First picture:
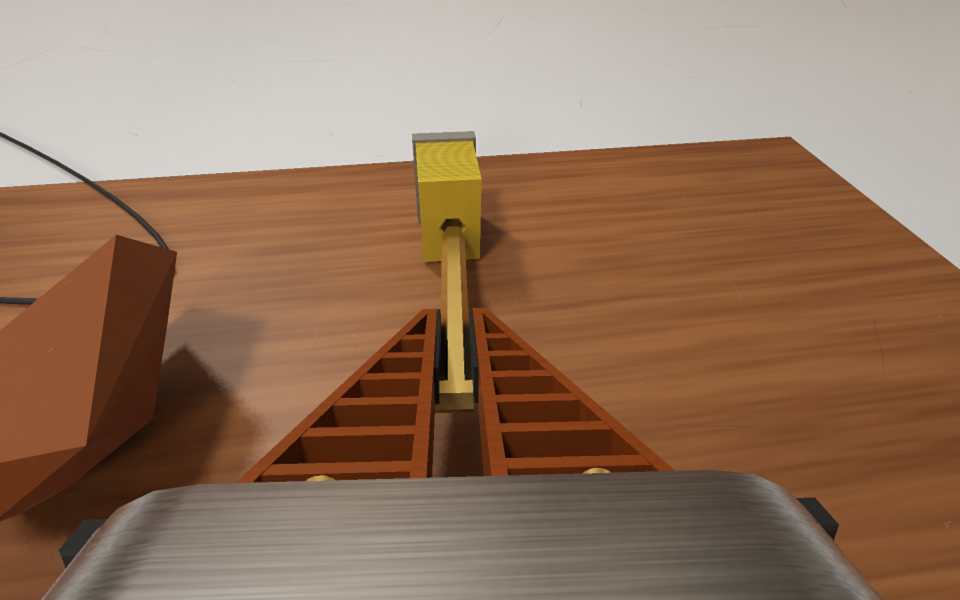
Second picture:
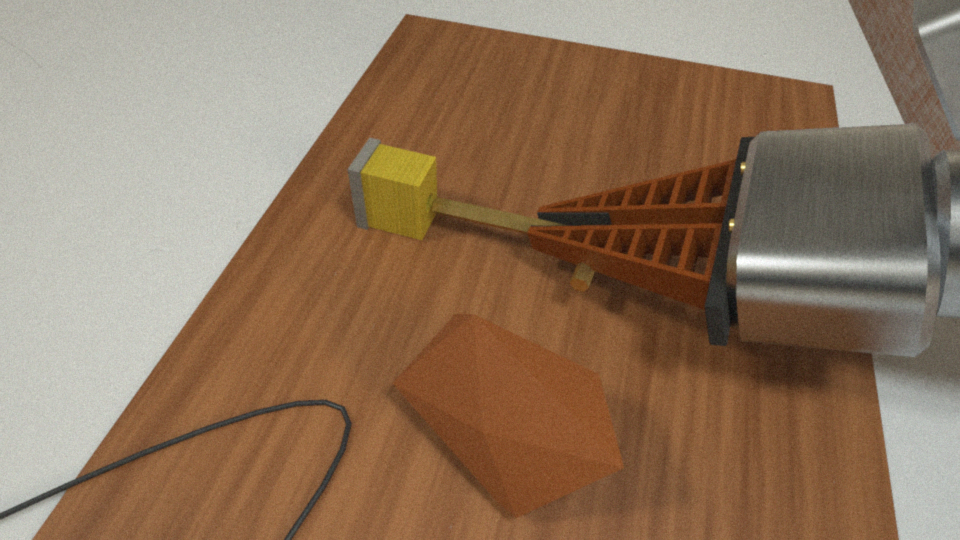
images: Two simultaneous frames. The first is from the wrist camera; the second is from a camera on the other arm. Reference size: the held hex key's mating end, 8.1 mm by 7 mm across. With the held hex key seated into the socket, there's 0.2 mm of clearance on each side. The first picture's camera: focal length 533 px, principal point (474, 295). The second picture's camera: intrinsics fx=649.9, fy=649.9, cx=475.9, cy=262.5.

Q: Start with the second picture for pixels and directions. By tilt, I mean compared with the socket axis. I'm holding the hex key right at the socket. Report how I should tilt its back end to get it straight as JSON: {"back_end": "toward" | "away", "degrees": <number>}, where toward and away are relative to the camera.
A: {"back_end": "away", "degrees": 7}
